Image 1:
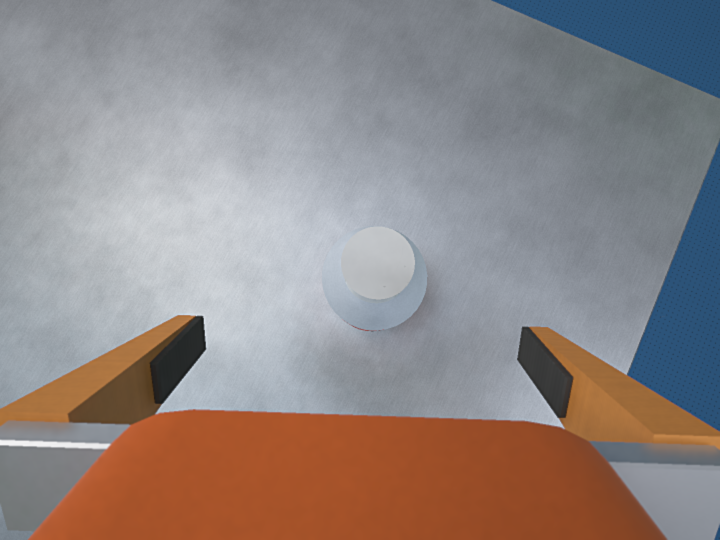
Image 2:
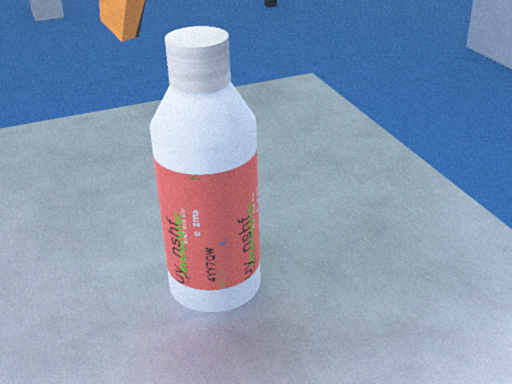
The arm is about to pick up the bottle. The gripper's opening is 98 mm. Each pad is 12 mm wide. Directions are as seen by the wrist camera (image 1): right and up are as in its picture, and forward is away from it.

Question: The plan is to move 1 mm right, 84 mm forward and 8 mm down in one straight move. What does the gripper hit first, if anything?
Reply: Nothing

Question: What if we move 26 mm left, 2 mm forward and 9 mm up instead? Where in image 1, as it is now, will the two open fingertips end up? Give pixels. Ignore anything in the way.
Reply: [126, 303] and [434, 313]

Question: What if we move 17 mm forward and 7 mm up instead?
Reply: [223, 306] and [500, 315]

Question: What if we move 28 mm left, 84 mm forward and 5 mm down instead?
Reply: [211, 316] and [402, 323]

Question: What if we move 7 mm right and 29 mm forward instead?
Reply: [251, 321] and [508, 329]
